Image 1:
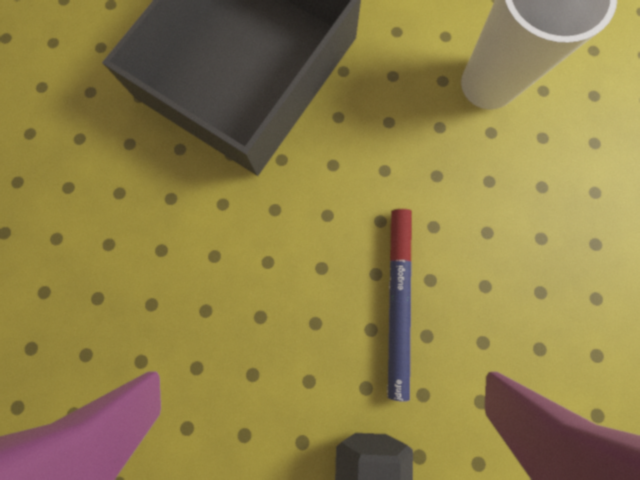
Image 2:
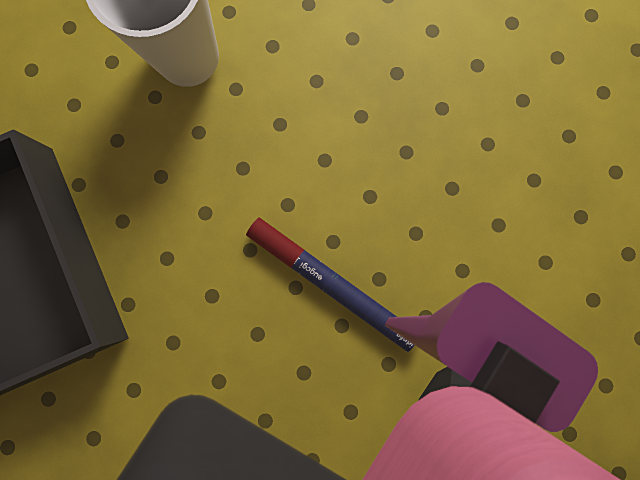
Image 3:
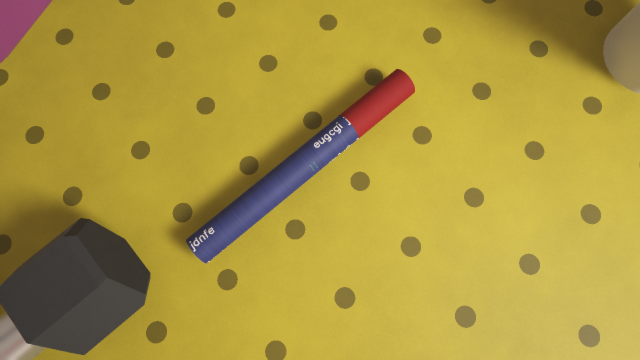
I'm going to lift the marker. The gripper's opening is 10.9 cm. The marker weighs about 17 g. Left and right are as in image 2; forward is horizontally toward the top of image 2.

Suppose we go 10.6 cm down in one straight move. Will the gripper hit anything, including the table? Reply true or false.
false
